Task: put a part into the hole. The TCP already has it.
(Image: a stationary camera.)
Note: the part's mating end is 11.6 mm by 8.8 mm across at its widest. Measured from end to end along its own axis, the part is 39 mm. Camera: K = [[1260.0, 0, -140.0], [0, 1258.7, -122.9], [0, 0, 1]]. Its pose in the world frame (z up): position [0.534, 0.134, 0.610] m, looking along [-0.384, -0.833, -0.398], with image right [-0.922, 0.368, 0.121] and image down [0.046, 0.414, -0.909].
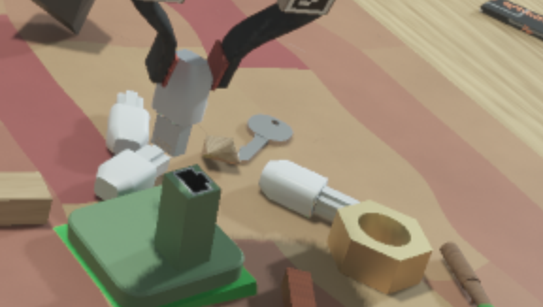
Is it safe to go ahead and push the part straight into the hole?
Not yet. Tilt the part's rear end 5 degrees to the left and 8 degrees nearer to the camera, pivoting on its tip. Turn it 13 degrees clockwise, as seen from its rear end. Move the part 11 mm to the right and 14 mm nearer to the camera. Then slide it straight in.

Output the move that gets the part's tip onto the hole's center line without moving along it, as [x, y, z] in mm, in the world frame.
[0.8, 17.6, -0.1]

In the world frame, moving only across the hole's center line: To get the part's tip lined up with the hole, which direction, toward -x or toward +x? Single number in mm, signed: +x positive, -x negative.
1

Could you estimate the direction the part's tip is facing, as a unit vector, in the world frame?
[0.04, 0.05, -1.00]
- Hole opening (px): (192,181)
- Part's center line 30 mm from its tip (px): (185,78)
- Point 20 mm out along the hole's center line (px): (199,137)
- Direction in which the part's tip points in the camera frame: [-0.13, 0.93, 0.34]
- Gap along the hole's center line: 2 mm
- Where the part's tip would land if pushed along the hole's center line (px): (167,152)
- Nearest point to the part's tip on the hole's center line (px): (193,177)
